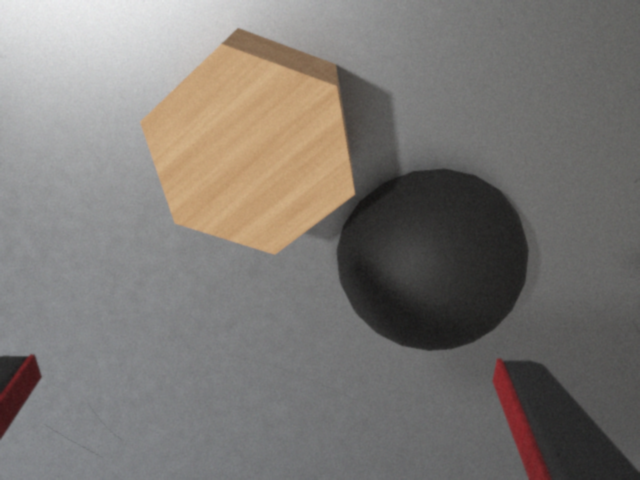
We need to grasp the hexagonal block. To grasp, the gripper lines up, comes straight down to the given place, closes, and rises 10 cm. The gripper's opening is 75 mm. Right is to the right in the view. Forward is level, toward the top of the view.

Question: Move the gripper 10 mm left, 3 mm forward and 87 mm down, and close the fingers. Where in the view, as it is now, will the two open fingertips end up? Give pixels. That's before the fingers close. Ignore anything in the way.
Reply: (135, 161) and (385, 162)

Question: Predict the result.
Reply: The fingers miss it, and close on air.

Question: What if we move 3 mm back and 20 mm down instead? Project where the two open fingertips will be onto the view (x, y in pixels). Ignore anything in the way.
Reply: (88, 311) and (465, 314)

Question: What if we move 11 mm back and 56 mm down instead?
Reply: (146, 253) and (432, 255)

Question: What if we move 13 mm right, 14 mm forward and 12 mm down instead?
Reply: (127, 255) and (566, 258)

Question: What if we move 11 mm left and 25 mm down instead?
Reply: (41, 282) and (407, 285)
